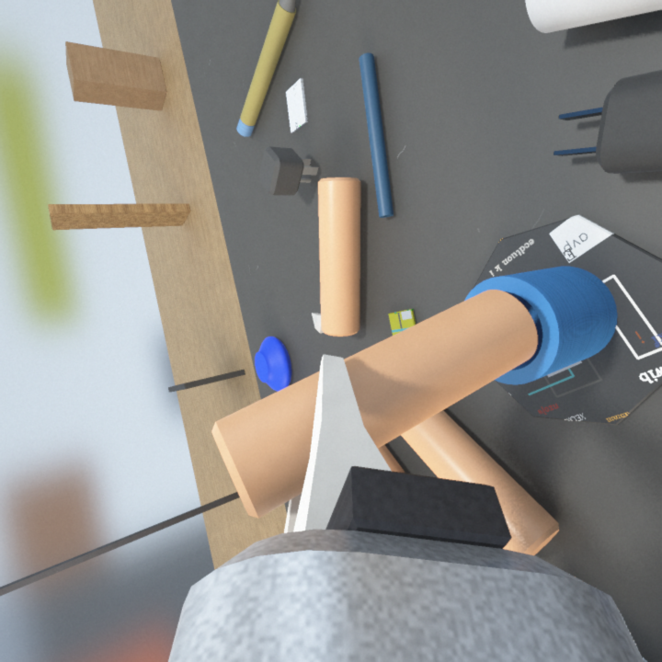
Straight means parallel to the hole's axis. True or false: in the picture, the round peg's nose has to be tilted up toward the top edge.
False

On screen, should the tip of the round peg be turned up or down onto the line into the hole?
down

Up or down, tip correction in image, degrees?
Down 10°

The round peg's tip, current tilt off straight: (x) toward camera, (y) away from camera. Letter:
x

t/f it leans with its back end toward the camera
false

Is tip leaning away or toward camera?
toward

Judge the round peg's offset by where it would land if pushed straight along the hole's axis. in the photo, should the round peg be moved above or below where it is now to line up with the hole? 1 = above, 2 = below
2

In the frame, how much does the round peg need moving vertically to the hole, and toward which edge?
2.0 mm, toward the bottom edge

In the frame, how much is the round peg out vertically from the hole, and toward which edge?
2.0 mm, toward the top edge

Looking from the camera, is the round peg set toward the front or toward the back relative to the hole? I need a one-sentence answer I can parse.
It is set toward the front.

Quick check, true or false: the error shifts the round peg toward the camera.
True
